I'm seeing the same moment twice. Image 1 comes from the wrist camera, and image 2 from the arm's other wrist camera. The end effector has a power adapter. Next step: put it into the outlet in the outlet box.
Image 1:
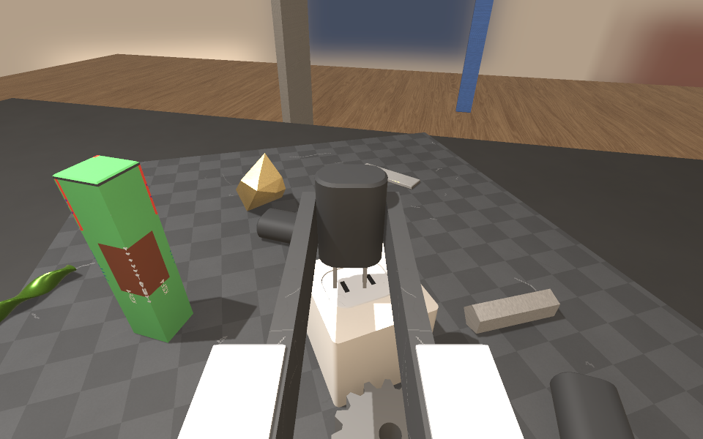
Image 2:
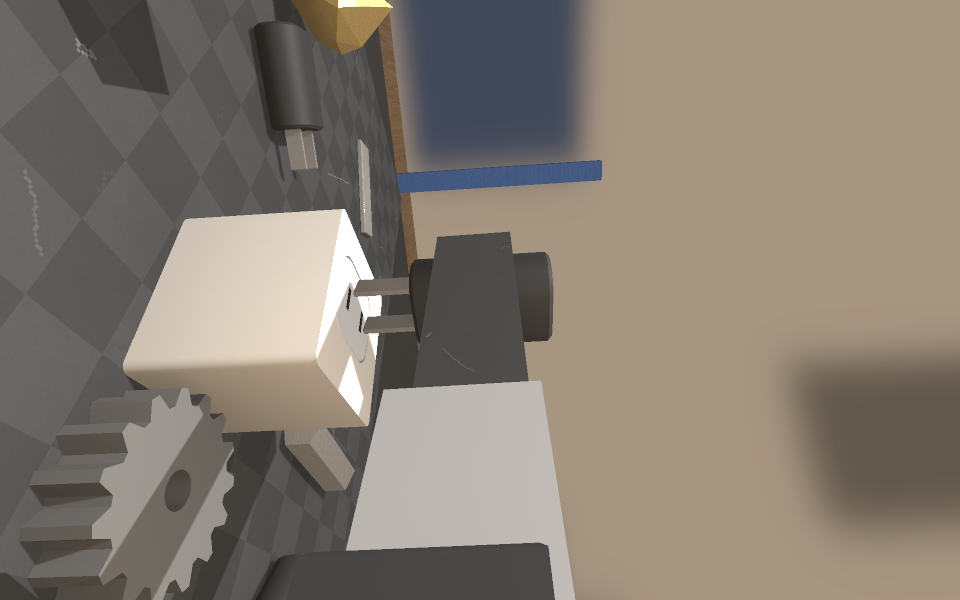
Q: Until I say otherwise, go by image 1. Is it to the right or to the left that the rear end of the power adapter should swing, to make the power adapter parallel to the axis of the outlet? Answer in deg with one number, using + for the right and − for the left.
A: 0.1
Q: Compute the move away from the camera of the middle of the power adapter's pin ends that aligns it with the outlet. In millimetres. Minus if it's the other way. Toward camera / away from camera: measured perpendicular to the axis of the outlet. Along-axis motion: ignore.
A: 4
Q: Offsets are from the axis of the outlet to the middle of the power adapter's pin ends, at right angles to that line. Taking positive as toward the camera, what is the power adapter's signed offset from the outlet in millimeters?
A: +4 mm
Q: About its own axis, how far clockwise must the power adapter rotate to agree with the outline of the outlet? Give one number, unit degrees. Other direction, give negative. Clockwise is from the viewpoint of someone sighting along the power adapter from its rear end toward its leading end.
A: -22.7
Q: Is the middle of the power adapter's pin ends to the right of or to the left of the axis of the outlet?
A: Left
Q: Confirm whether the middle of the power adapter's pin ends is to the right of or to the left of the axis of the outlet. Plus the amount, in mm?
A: Left, 4 mm
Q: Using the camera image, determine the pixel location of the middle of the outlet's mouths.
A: (357,282)
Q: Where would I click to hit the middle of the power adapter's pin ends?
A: (349,283)
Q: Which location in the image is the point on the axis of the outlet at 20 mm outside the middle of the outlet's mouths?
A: (358,248)
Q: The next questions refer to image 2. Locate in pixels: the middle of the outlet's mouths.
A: (355,310)
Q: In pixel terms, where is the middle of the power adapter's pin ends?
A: (360,307)
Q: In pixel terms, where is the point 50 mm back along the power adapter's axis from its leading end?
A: (537,297)
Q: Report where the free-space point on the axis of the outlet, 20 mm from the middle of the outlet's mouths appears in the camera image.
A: (422,307)
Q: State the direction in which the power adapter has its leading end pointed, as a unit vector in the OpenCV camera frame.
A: [-1.00, 0.06, 0.04]
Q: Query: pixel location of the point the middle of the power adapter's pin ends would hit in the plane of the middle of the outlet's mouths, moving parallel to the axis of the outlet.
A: (349,307)
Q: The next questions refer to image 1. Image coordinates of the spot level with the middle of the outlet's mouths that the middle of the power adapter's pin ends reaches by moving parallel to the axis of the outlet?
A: (349,288)
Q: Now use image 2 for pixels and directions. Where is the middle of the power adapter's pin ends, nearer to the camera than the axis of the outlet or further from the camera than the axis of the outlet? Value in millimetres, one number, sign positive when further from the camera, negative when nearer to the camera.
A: -5
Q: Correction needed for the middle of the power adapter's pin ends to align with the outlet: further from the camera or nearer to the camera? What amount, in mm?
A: Further, 5 mm
